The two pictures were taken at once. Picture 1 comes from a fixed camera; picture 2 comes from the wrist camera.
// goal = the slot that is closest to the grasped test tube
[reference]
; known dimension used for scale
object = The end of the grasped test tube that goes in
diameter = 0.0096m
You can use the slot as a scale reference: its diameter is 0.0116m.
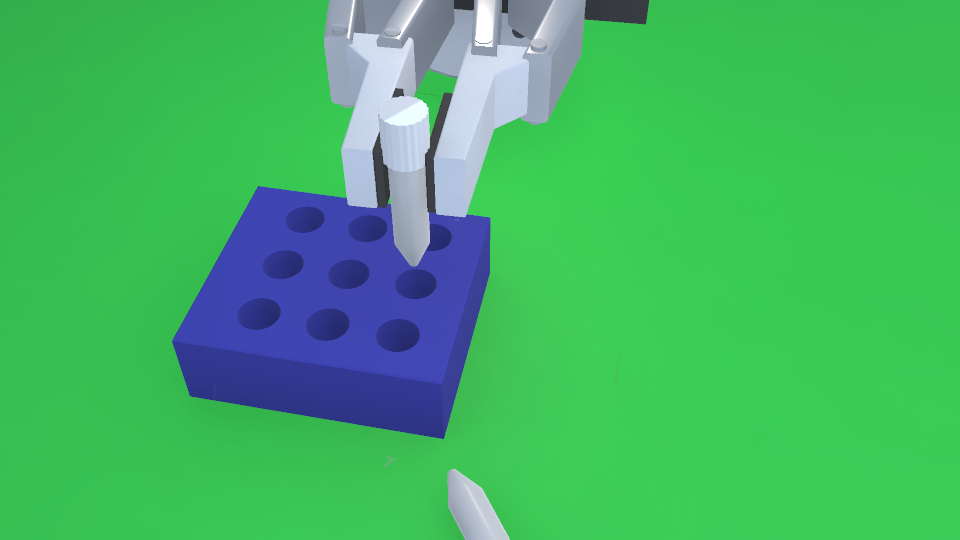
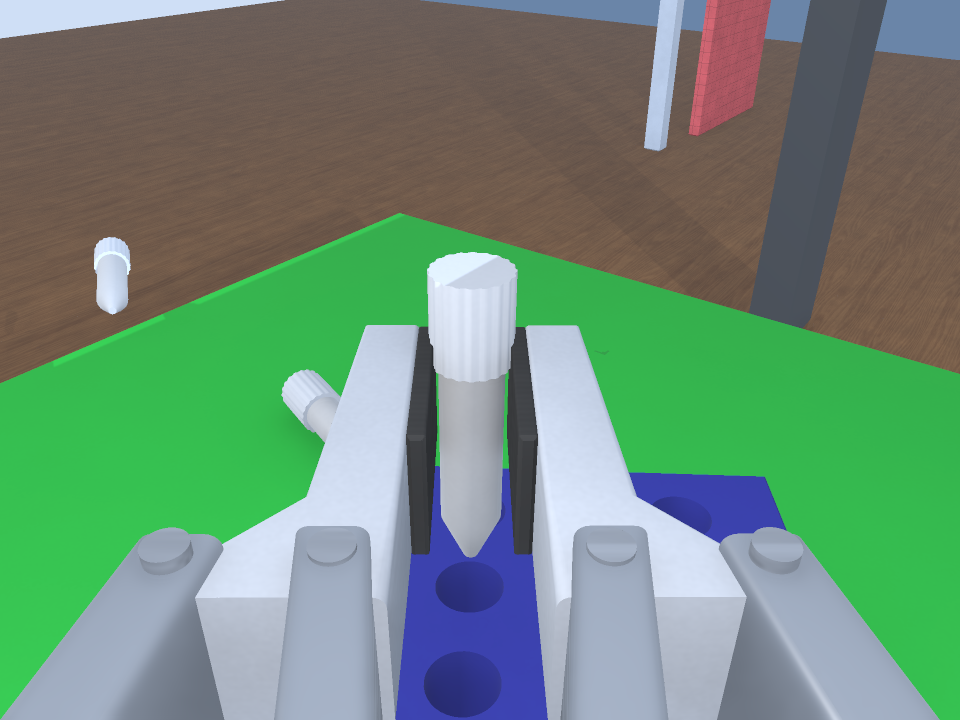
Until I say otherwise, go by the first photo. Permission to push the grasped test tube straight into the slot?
Yes. It's lined up and straight, so push it straight in.
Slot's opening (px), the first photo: (415, 283)
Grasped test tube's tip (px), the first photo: (413, 263)
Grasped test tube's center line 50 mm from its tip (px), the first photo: (403, 113)
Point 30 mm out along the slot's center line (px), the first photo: (410, 202)
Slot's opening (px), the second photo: (469, 586)
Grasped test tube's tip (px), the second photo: (470, 552)
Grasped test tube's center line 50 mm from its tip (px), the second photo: (472, 274)
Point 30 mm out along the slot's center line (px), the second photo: (469, 443)
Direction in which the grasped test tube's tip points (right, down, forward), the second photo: [-0.01, 0.86, 0.51]
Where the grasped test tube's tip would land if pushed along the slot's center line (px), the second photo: (470, 586)
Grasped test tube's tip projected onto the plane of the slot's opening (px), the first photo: (415, 283)
